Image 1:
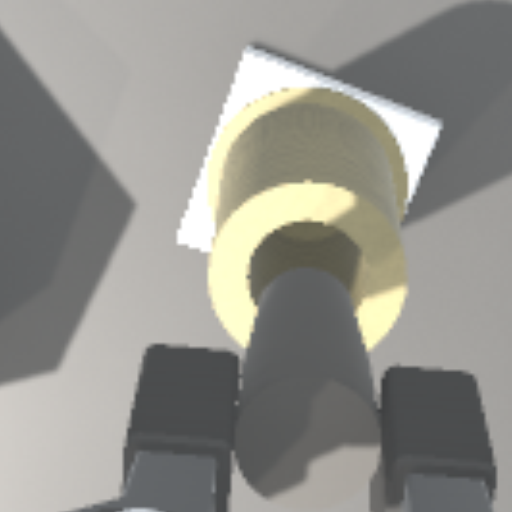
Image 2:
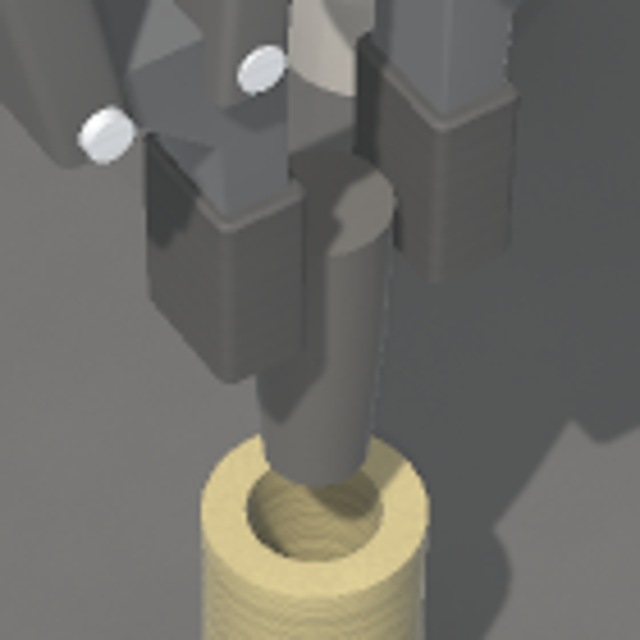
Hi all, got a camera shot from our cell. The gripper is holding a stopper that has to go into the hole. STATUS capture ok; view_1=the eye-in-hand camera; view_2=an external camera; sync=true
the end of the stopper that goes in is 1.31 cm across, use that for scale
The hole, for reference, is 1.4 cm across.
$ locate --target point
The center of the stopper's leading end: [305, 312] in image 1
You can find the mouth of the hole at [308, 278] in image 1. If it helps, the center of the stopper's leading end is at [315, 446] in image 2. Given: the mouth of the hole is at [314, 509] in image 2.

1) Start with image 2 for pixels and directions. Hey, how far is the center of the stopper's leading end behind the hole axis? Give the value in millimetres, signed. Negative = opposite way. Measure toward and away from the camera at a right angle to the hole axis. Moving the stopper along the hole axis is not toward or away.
0
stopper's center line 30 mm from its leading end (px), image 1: [307, 424]
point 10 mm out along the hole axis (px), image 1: [308, 308]
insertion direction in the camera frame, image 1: [-0.05, -0.46, 0.89]
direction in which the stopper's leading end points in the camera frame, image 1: [-0.06, -0.46, 0.89]
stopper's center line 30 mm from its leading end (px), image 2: [319, 237]
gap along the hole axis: 10 mm
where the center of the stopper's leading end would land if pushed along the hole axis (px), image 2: [314, 512]
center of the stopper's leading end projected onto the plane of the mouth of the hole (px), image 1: [305, 281]
